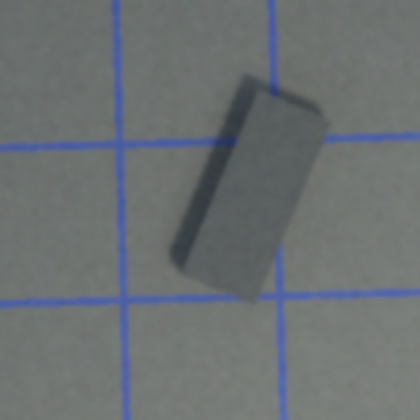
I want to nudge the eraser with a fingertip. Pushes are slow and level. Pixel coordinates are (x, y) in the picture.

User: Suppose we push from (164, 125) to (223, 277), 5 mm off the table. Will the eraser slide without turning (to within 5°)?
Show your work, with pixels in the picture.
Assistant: In the picture, it goes mostly down.
The center of mass is at (256, 199).
The push's line passes left of the center of mass.
Pushing down, left of the center of mass, turns it counterclockwise.
Answer: No.
